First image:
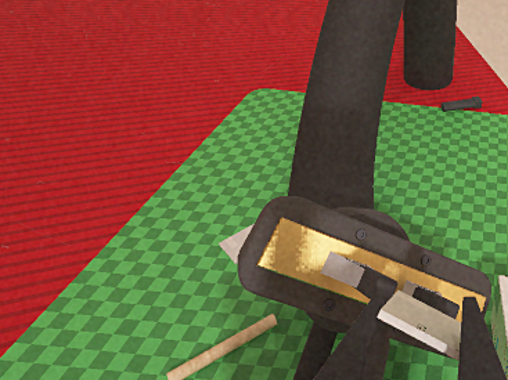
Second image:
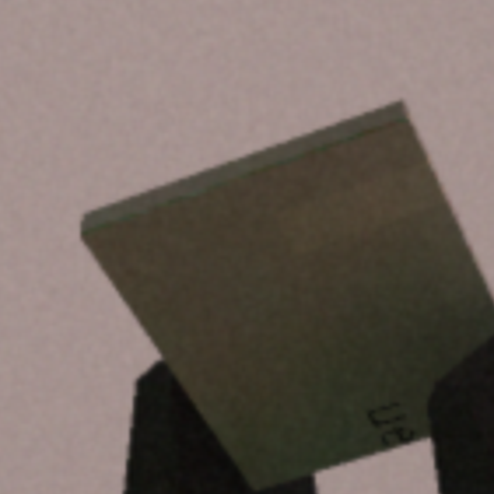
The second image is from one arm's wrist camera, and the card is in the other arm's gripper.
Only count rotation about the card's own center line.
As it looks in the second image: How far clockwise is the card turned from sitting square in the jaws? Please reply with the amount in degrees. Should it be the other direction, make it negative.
-27
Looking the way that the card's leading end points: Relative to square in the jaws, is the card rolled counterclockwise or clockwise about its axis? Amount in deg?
clockwise, 27°
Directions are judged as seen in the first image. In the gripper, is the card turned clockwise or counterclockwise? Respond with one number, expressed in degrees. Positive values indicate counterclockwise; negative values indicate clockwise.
-27
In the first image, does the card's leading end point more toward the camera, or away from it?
away
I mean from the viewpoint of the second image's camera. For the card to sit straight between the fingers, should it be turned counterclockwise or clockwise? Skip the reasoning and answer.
clockwise
